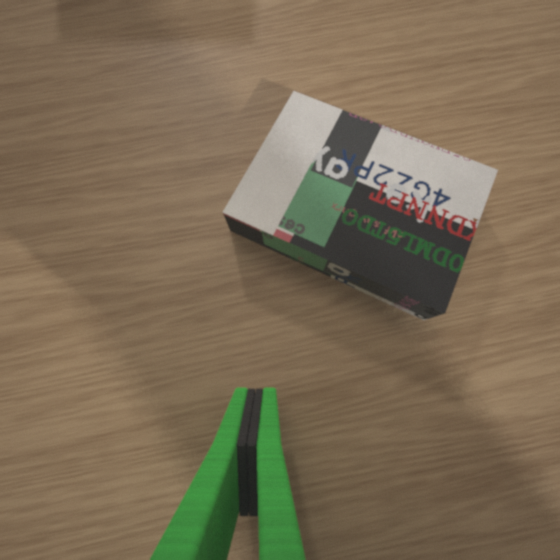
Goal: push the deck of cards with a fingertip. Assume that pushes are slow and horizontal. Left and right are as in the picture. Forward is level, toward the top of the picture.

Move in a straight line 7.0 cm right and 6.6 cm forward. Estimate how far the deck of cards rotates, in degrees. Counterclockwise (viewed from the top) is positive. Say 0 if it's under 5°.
40
